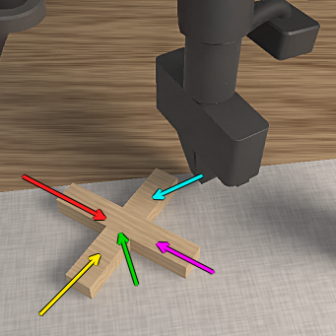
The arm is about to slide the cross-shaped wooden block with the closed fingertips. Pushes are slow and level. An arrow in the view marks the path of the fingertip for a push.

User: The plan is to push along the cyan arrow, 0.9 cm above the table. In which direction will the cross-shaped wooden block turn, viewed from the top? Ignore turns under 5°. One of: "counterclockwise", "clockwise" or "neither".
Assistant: counterclockwise

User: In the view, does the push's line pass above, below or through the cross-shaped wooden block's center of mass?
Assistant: Above it

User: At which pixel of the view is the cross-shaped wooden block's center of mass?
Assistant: (126, 228)

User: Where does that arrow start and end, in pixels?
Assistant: From (201, 175) to (154, 197)
